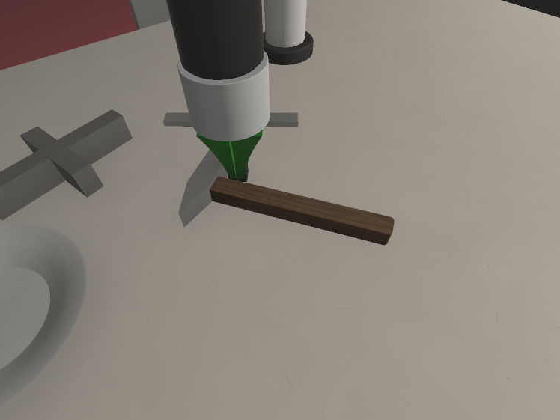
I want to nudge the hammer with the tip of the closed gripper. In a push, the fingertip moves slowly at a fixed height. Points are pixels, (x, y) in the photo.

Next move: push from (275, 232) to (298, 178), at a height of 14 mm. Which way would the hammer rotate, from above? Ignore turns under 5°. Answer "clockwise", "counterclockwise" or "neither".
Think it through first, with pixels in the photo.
In the photo, it goes mostly up.
The center of mass is at (216, 185).
The push's line passes right of the center of mass.
Pushing up, right of the center of mass, turns it counterclockwise.
Answer: counterclockwise
